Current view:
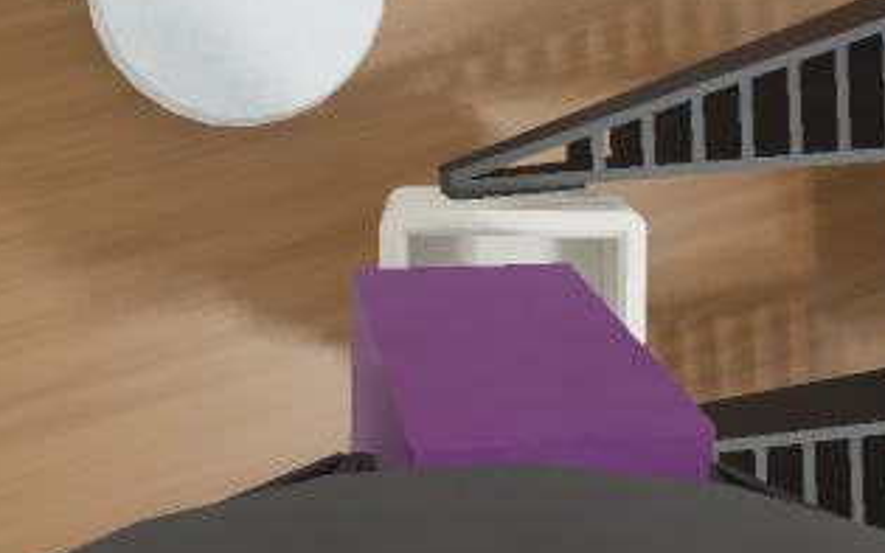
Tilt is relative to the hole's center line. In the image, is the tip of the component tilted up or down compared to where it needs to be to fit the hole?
up
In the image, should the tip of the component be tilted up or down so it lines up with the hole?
down
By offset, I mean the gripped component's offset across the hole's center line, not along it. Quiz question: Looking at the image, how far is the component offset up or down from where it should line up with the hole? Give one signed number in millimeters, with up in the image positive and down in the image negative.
-1 mm
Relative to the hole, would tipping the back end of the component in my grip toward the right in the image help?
No
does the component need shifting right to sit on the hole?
yes
